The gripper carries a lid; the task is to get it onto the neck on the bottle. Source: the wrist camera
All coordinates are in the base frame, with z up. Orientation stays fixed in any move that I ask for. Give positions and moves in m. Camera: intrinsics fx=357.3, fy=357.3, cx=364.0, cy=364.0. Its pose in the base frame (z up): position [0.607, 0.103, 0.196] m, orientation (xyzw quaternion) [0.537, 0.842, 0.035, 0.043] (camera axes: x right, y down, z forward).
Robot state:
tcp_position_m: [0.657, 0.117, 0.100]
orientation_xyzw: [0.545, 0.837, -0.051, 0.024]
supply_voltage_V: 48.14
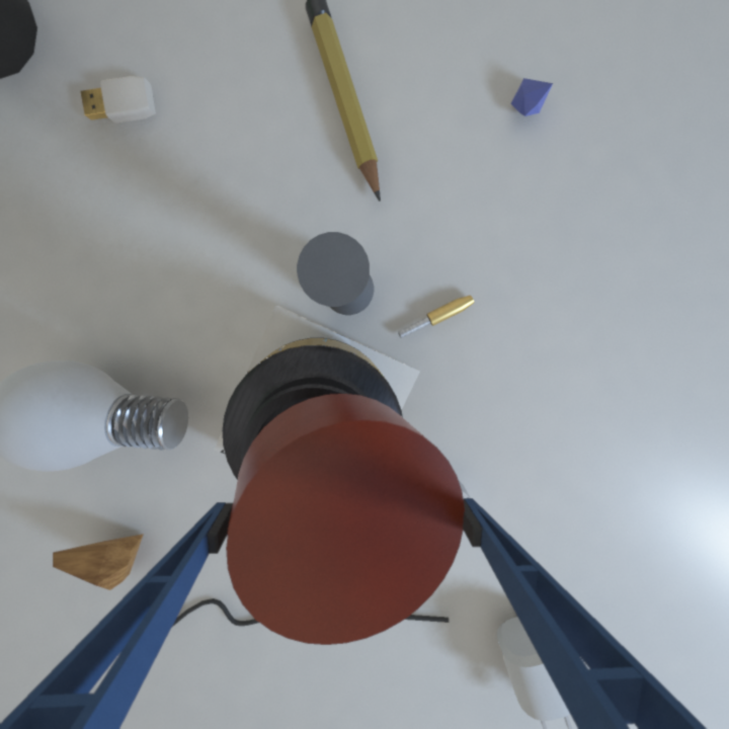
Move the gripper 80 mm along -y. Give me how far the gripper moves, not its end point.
[0.000, -0.080, 0.000]
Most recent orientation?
[0.545, 0.837, -0.051, 0.024]
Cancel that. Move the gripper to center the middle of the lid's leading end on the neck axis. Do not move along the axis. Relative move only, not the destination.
[0.003, -0.008, 0.001]
